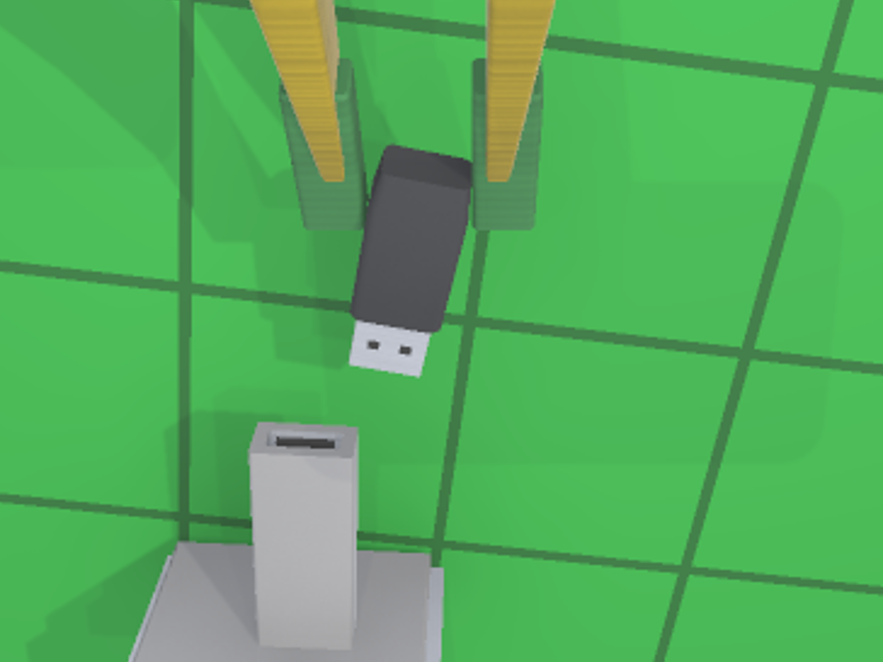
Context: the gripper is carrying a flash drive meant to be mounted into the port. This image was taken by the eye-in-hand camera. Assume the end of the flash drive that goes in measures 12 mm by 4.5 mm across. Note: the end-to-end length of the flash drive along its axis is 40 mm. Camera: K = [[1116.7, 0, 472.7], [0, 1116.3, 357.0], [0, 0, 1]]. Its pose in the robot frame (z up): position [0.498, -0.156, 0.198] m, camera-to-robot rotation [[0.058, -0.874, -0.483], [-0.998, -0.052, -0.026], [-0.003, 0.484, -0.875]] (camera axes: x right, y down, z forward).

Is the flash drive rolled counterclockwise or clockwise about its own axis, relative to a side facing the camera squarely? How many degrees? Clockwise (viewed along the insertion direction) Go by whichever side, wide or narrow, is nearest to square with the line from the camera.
Counterclockwise, 3°

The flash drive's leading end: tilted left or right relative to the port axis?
Left

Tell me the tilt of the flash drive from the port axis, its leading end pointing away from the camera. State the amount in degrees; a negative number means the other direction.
16

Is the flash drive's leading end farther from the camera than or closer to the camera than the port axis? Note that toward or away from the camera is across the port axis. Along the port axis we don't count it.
Farther

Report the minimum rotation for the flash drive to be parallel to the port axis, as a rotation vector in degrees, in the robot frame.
[0, 16, 9]

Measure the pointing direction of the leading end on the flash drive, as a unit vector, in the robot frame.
[-0.95, 0.15, -0.27]

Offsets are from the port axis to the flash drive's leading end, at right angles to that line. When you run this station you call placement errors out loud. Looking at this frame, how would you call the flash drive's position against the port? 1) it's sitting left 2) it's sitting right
2

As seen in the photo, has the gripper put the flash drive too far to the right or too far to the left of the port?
It has put it too far to the right.

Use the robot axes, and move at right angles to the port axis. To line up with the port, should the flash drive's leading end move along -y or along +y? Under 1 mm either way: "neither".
+y

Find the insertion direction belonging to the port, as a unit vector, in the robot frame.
[-1.00, 0.00, 0.00]

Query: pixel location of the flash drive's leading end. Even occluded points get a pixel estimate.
[385, 362]

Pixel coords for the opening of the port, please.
[304, 439]

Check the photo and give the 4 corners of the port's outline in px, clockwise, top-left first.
[269, 429], [343, 433], [340, 449], [264, 445]

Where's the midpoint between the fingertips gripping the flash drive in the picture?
[419, 212]

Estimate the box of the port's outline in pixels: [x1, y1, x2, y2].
[264, 429, 343, 449]

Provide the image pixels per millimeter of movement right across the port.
6.1

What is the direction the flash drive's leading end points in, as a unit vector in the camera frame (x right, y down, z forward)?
[-0.20, 0.70, 0.69]

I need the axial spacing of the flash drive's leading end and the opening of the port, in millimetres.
11.5 mm

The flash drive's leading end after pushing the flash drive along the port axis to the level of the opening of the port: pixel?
[384, 420]
